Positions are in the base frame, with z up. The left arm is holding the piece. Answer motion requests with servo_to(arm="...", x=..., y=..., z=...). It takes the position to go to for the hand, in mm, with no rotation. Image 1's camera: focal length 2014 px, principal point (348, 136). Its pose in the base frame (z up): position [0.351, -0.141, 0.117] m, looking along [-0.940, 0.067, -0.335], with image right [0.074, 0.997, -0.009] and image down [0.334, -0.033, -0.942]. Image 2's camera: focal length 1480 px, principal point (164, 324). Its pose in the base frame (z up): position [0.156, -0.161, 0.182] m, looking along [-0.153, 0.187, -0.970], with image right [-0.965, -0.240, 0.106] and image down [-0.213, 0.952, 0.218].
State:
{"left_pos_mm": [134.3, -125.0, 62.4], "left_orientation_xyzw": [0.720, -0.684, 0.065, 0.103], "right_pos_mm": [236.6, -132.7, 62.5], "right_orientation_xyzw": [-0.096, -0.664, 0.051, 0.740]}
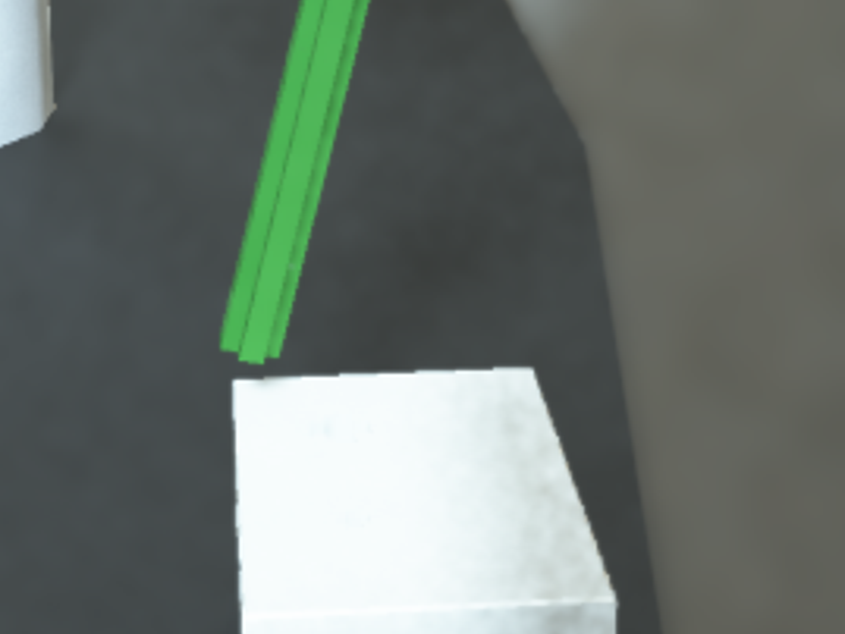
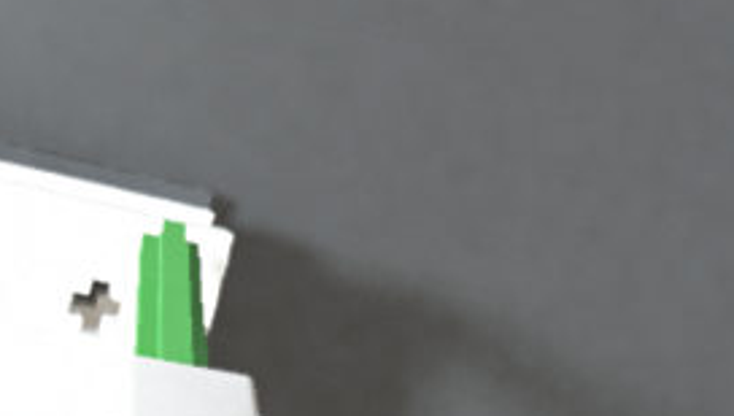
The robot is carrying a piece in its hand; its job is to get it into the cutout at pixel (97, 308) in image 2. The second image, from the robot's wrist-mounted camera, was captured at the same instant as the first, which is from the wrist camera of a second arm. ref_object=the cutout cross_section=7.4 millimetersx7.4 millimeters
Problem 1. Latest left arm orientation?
[0.720, -0.684, 0.065, 0.103]
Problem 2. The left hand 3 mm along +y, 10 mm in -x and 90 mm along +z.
servo_to(arm="left", x=124.3, y=-122.0, z=152.4)
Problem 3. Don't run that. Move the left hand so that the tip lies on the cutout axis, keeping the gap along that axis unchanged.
servo_to(arm="left", x=139.9, y=-114.5, z=62.4)
